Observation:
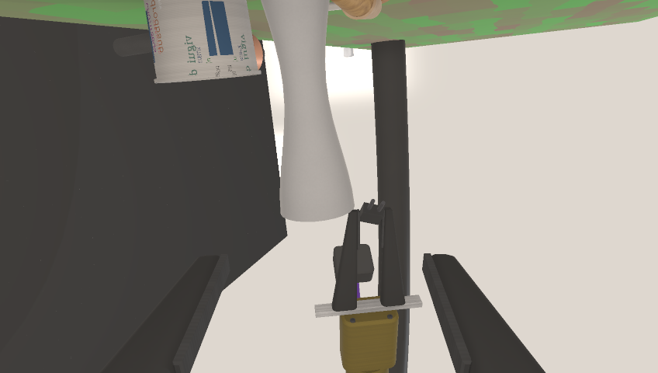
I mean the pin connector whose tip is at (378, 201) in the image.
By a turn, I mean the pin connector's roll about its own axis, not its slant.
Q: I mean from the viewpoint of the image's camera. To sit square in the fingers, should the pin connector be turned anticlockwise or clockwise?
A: Anticlockwise

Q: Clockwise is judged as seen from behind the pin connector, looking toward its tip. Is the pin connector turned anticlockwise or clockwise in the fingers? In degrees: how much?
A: Anticlockwise, 15°
